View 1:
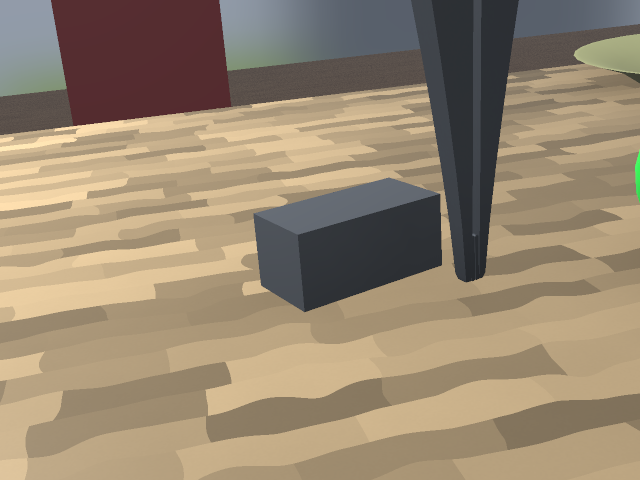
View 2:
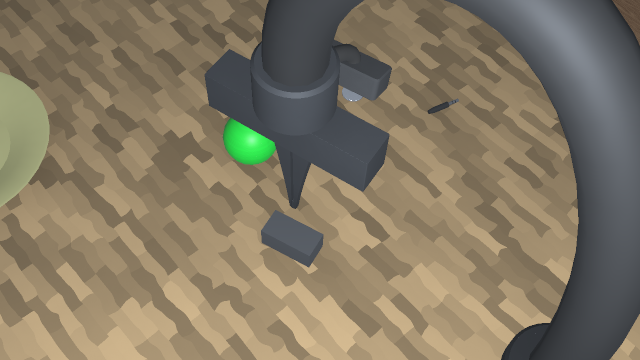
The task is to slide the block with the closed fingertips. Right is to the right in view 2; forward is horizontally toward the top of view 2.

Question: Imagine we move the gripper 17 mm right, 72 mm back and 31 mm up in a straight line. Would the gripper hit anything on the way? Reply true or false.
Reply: true
